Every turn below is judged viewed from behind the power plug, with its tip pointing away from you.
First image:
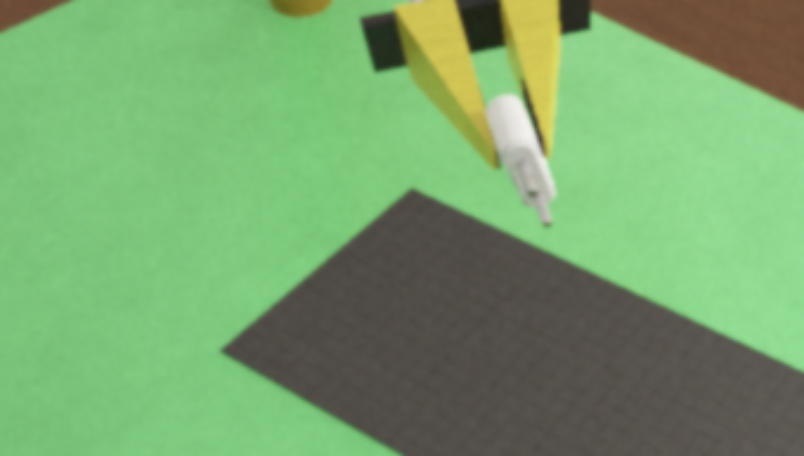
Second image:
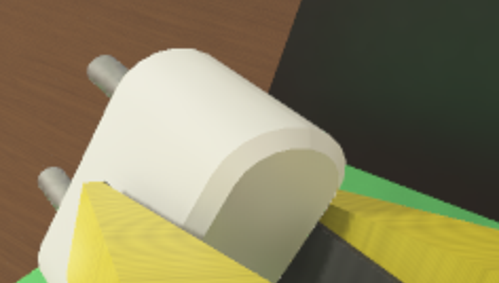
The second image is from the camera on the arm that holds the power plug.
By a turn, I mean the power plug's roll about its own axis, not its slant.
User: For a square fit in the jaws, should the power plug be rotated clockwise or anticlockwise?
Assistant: anticlockwise
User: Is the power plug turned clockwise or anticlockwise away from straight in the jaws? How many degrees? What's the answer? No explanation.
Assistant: 13° clockwise
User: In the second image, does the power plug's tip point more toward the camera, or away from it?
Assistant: away
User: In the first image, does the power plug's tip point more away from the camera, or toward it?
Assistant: toward
